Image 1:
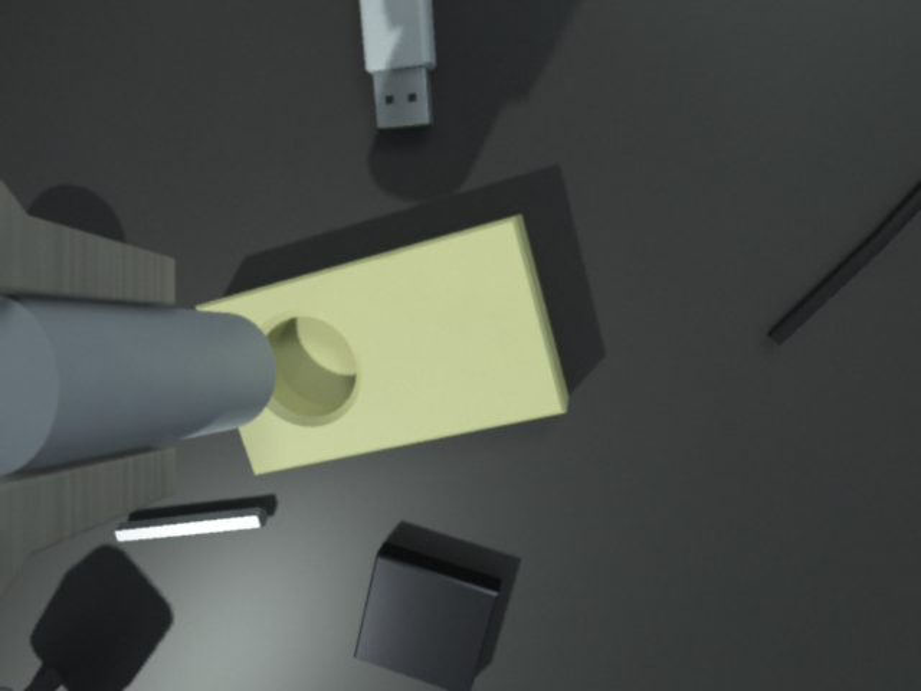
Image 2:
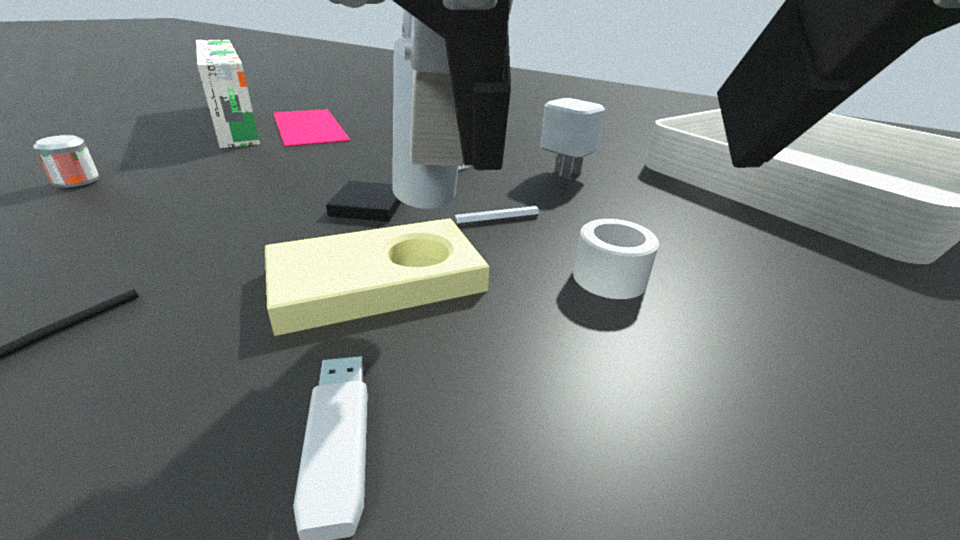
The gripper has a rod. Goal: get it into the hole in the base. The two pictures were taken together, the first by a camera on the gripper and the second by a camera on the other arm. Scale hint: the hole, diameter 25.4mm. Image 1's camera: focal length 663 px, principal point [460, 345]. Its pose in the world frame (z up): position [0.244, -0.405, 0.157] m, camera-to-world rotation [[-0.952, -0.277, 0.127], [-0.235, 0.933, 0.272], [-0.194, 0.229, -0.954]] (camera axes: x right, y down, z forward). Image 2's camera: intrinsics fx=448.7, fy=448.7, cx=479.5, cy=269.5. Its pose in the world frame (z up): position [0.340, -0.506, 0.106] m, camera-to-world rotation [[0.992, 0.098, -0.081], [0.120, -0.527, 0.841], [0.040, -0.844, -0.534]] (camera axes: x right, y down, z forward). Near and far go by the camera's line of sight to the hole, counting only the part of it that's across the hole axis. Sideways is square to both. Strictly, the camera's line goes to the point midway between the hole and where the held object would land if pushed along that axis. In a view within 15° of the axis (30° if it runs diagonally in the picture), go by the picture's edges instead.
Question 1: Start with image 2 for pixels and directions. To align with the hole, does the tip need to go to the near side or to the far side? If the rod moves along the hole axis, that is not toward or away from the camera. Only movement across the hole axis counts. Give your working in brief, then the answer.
Image 2: tip at [424, 189], hole at [418, 248]
Image 1: tip at [224, 370], hole at [303, 369]
Let g be the gap along the axis, d the offset away from image 2's camera, and s the offset to the right in image 2
s ≈ 3.0 mm
In image 2 it looks 21.9 mm out along the axis: 0.87 g + 0.49 d = 21.9
In image 1 it looks -8.1 mm across the axis (down is positive): 0.84 d - 0.54 s = -8.1
Solving: g = 29.5 mm, d = -7.7 mm
=> Far side
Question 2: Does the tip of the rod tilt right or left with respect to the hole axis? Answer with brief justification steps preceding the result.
Tip at [424, 189]
10 mm back along its center line: [425, 165]
If it were straight, that would be at [423, 162]
The difference has a component of 2.2 px right
At about 2.84 px/mm, that's 2.2 / 2.84 = 0.8 mm
Its tail end leans asin(0.8 / 10) = 5° that way, so its tip points left
=> Left
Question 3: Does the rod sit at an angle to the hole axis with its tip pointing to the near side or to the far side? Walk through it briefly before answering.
If it were straight, the rod would be seen about 68° from end-on
It's seen about 55° from end-on
Its tail end leans 68 - 55 = 13° to the near side, so its tip points to the far side
=> Far side
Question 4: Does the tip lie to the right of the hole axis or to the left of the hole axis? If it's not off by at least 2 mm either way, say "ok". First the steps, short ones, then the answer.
Tip at [424, 189], hole at [418, 248]
Gap along the axis ≈ 29.6 mm
Pushed straight in, it lands at [426, 258]
Its miss has a component of 7.4 px right
Scale that way ≈ 2.45 px/mm
Offset = 7.4 / 2.45 = 3.0 mm
=> Right
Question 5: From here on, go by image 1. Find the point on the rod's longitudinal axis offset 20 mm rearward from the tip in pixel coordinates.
[152, 375]
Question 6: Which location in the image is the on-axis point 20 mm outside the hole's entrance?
[264, 394]
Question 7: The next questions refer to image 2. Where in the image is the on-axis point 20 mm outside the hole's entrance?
[416, 204]
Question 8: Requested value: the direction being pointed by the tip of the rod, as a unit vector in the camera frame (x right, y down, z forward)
[-0.14, 0.70, 0.70]
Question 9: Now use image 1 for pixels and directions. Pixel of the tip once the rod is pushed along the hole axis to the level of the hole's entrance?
[290, 338]
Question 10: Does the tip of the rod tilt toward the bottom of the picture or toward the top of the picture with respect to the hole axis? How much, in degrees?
Down, 14°
